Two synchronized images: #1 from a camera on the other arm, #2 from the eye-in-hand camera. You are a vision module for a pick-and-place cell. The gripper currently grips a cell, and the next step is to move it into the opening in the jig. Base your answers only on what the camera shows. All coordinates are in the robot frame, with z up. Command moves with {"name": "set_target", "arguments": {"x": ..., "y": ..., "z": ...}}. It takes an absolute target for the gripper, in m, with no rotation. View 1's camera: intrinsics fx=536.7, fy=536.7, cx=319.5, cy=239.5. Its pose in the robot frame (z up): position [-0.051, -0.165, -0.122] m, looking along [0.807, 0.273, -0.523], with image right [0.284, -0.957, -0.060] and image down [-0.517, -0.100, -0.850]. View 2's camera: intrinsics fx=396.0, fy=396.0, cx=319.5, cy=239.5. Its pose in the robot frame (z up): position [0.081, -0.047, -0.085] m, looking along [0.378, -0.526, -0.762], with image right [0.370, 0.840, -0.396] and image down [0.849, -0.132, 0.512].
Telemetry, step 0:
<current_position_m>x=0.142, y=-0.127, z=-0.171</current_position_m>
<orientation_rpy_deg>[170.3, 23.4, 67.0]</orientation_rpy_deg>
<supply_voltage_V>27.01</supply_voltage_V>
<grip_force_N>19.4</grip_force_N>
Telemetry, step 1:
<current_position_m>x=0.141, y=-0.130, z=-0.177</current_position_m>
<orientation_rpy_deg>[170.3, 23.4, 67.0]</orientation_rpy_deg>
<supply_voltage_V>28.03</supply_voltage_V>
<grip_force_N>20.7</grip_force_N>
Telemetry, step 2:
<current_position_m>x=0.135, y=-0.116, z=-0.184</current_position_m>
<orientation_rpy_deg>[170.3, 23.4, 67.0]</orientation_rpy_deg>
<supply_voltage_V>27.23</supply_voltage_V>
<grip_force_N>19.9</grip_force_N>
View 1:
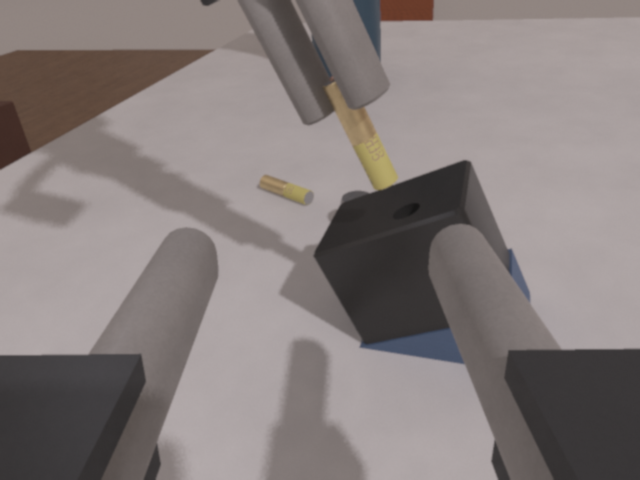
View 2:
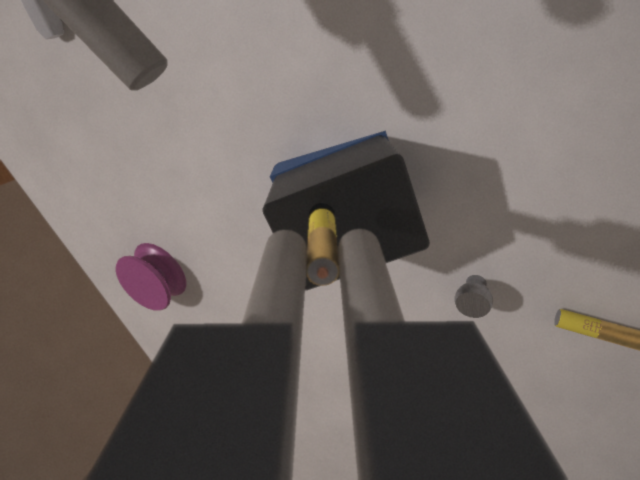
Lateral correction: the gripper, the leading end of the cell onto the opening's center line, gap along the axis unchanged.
{"name": "set_target", "arguments": {"x": 0.138, "y": -0.117, "z": -0.183}}
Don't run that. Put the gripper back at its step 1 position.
{"name": "set_target", "arguments": {"x": 0.141, "y": -0.130, "z": -0.177}}
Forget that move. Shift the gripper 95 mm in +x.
{"name": "set_target", "arguments": {"x": 0.230, "y": -0.116, "z": -0.184}}
